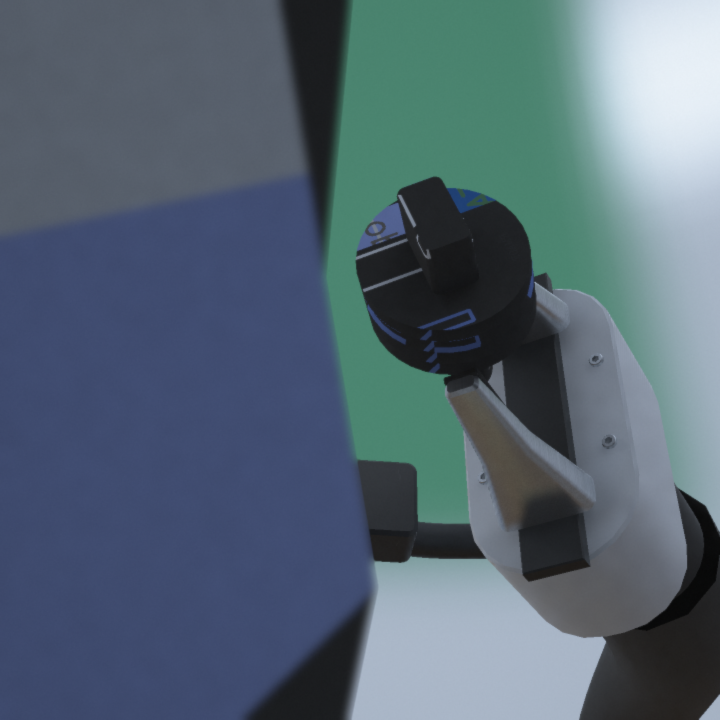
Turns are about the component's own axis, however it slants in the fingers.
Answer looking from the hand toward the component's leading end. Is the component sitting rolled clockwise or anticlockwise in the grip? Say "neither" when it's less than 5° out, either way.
Clockwise
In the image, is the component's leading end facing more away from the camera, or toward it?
Toward
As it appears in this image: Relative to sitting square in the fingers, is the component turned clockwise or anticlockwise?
Anticlockwise
